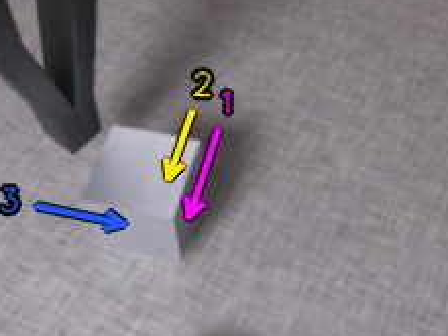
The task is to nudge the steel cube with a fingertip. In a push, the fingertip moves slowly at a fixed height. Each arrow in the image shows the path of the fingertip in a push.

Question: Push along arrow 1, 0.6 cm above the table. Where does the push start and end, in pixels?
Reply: From (217, 130) to (189, 216)

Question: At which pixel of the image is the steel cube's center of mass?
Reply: (147, 194)

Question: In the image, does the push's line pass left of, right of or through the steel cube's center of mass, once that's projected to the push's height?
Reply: Right of it

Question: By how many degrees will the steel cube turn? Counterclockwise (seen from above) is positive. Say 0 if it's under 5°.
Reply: -48
